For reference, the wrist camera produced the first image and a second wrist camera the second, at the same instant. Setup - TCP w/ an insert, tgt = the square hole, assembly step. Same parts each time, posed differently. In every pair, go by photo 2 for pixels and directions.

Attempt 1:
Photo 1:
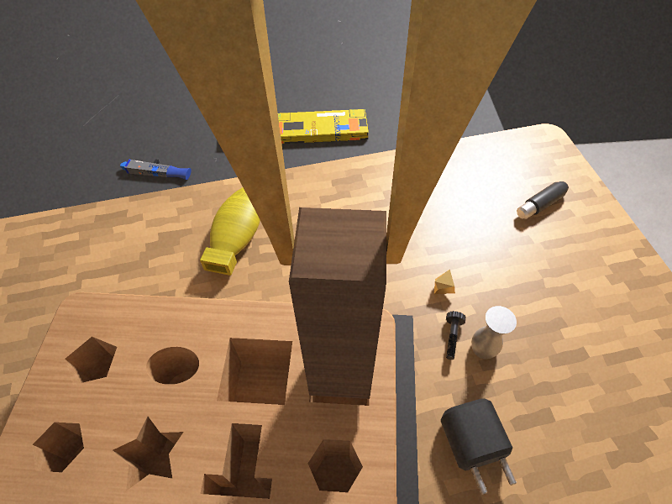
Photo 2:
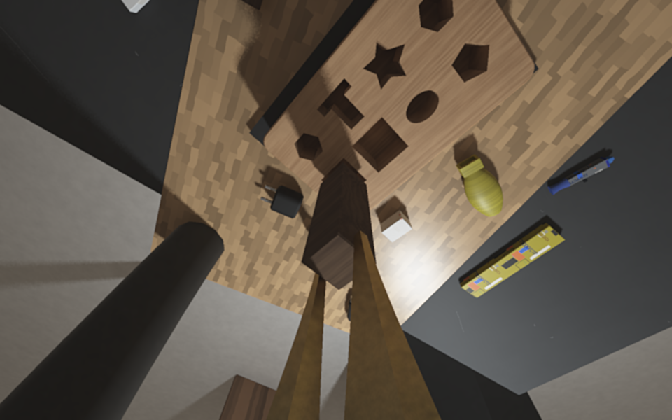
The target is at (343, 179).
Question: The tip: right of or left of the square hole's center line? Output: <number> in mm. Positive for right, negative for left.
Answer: 0

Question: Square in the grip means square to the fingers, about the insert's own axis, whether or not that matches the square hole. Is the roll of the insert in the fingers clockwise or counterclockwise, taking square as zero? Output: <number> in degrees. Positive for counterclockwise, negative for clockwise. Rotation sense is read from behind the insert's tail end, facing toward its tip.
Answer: -4

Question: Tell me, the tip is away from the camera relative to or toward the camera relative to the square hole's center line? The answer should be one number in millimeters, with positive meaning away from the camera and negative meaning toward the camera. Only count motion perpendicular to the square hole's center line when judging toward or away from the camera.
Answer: 0

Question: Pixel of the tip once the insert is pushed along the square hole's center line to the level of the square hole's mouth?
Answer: (343, 180)

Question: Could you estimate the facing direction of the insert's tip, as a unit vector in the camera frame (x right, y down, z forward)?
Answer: [0.05, -0.49, 0.87]

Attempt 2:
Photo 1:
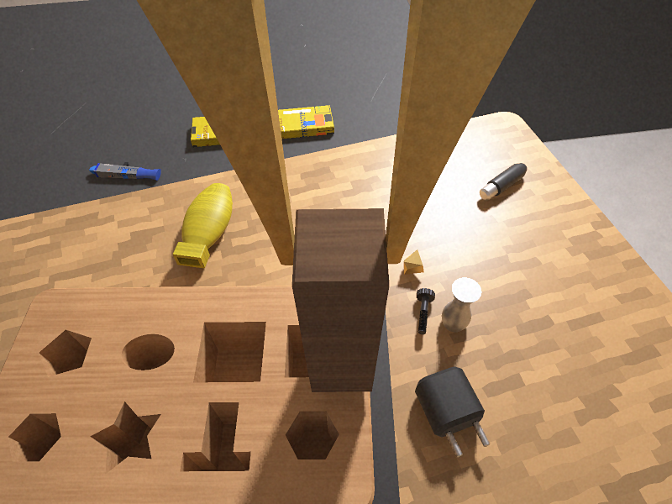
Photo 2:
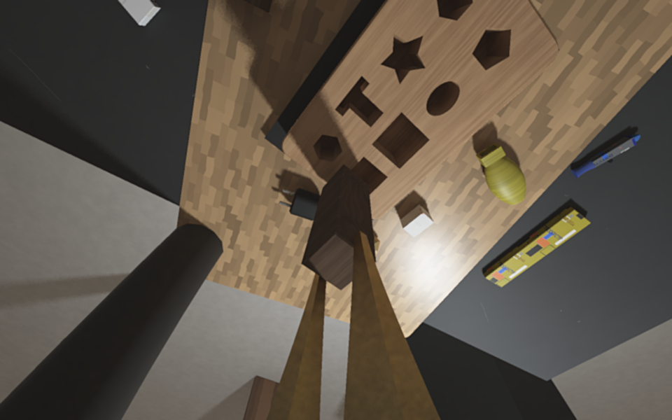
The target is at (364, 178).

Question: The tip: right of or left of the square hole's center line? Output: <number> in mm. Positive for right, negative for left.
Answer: -21

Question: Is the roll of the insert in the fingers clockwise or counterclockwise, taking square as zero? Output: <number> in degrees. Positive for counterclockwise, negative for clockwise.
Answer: 0

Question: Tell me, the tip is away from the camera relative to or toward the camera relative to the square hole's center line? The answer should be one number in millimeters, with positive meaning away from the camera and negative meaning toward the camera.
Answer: 2

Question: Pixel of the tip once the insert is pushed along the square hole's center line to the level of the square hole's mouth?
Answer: (345, 182)

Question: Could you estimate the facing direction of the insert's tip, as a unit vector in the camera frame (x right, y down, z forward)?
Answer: [0.07, -0.48, 0.88]

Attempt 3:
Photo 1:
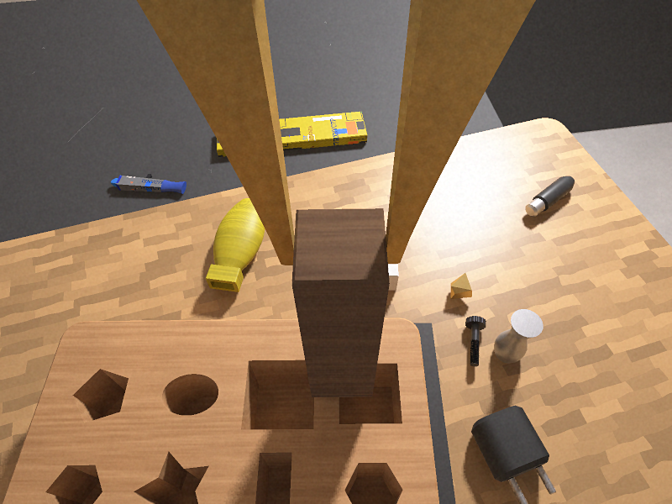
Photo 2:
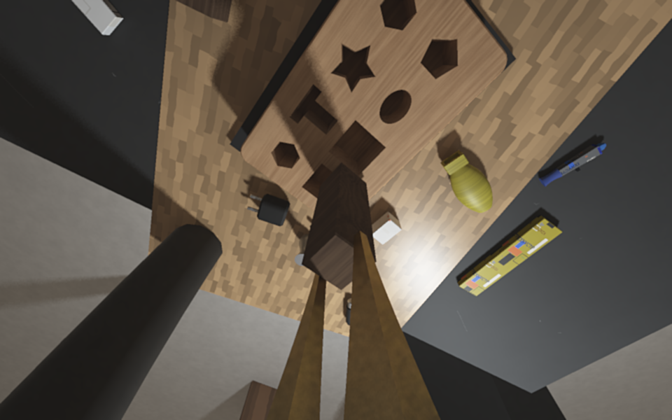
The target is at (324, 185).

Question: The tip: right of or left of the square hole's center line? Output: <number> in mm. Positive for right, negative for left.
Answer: 20

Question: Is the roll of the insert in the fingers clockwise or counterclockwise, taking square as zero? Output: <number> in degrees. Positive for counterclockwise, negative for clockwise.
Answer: 0

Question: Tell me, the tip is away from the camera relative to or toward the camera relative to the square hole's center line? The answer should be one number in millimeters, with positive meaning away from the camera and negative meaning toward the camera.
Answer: -6

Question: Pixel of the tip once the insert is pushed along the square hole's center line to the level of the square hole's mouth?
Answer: (343, 182)

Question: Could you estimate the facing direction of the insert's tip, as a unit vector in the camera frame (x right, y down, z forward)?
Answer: [0.05, -0.49, 0.87]

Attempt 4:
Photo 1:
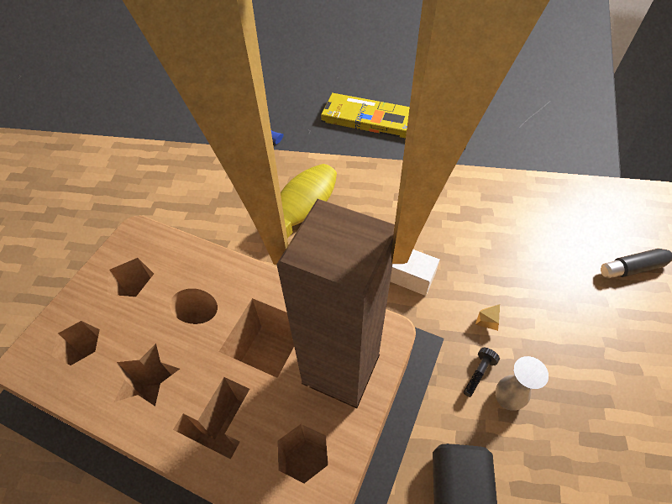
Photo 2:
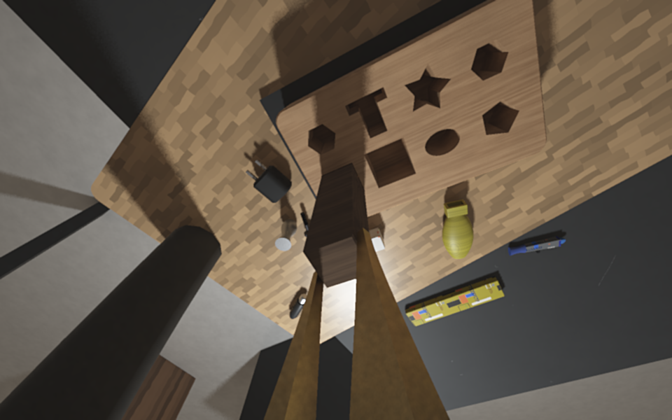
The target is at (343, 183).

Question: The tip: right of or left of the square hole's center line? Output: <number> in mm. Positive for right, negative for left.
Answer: 0

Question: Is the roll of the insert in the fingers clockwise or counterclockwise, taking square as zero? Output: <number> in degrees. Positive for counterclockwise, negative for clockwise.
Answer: -25

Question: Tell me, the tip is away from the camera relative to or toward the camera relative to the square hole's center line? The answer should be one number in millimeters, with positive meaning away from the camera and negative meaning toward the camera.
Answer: 0

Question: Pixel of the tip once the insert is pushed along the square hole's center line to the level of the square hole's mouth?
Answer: (343, 183)

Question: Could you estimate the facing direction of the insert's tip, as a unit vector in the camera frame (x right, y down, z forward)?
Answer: [0.05, -0.49, 0.87]

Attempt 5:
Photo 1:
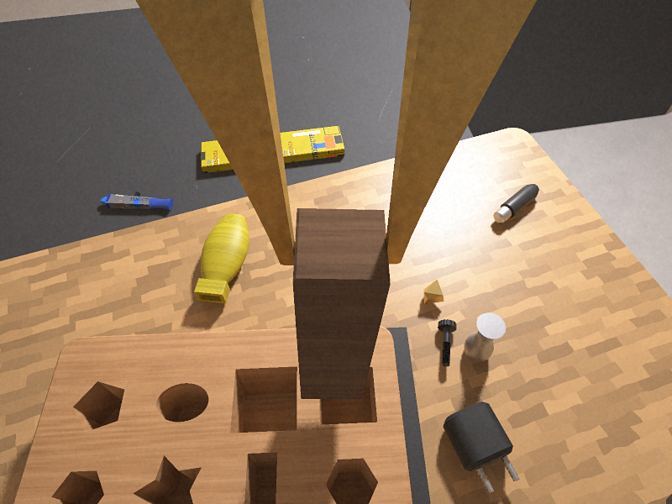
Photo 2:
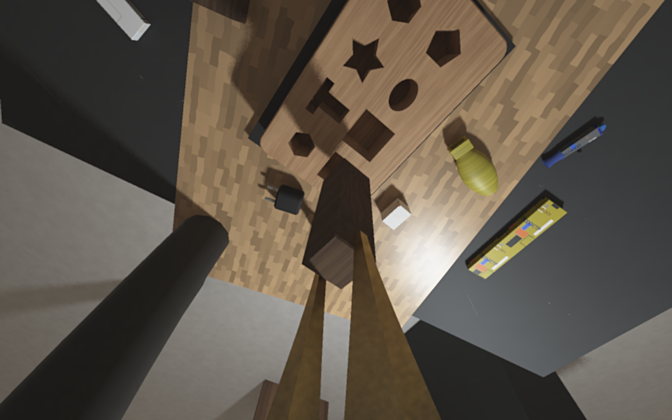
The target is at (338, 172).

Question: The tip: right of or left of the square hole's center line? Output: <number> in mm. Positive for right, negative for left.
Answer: 9

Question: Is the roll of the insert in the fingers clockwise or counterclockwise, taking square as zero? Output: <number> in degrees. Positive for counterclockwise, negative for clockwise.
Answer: 0

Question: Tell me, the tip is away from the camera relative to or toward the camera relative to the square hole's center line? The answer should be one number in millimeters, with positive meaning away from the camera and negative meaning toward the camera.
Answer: -5

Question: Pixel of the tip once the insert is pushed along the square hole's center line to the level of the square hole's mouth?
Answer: (346, 169)

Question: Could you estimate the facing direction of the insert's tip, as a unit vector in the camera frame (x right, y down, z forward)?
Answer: [0.07, -0.53, 0.84]
